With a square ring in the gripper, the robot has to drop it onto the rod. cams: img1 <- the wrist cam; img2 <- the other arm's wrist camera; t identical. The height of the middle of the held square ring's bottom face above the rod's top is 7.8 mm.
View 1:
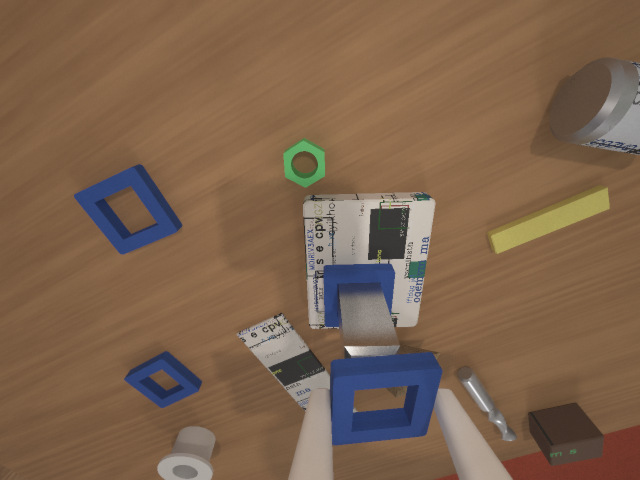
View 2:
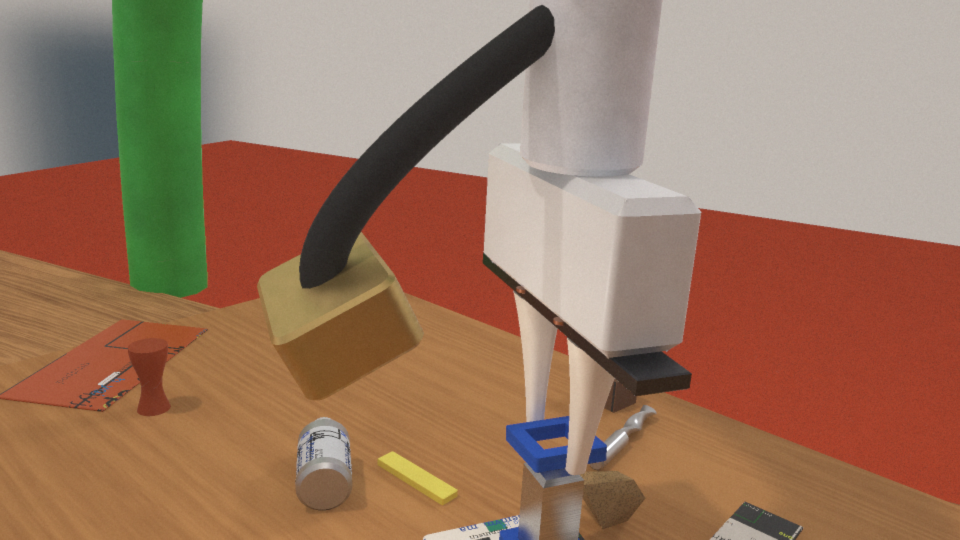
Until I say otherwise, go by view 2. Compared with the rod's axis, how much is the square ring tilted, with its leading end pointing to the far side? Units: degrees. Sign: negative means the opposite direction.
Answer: -5
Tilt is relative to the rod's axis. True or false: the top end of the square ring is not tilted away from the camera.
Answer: False
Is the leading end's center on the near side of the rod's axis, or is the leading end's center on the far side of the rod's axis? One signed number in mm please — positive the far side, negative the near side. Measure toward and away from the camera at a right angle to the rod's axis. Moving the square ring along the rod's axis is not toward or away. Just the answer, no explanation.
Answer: 0.7
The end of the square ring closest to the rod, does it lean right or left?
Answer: It leans right.
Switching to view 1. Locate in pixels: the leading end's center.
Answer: (378, 390)
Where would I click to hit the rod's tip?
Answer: (371, 370)
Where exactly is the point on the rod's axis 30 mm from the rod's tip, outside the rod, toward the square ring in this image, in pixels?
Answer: (390, 468)
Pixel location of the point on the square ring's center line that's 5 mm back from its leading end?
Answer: (382, 405)
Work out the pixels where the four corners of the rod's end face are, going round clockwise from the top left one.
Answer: (351, 355), (395, 354), (391, 384), (350, 385)
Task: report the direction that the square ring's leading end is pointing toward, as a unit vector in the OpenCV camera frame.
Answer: [-0.10, -0.44, 0.89]
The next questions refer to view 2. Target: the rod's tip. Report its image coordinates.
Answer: (553, 467)
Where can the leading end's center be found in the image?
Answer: (554, 449)
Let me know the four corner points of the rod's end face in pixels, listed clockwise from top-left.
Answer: (530, 460), (561, 455), (578, 474), (546, 480)
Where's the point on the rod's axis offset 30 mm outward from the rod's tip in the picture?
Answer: (560, 402)
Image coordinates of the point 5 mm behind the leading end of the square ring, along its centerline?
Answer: (555, 438)
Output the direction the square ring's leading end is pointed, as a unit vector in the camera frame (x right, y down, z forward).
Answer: [-0.01, 0.97, 0.23]
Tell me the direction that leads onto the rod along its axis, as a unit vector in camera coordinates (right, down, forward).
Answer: [-0.05, 0.95, 0.31]
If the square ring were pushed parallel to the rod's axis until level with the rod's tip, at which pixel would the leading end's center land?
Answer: (553, 466)
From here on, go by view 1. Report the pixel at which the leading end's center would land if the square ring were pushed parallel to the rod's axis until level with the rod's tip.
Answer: (374, 370)
